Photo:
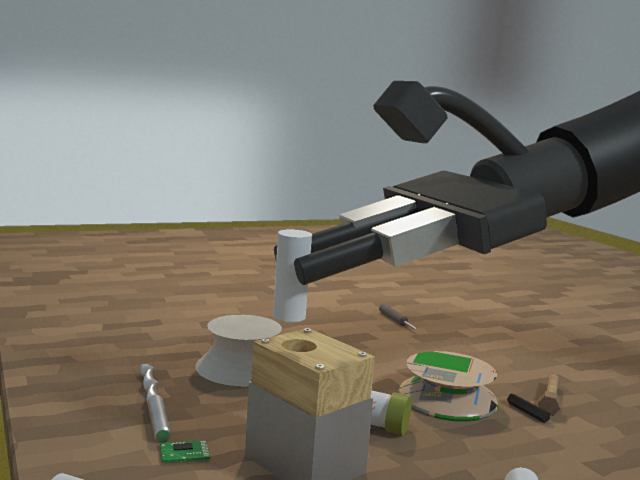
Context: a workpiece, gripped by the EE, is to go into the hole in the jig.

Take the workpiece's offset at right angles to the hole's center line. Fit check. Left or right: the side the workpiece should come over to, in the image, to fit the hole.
Right
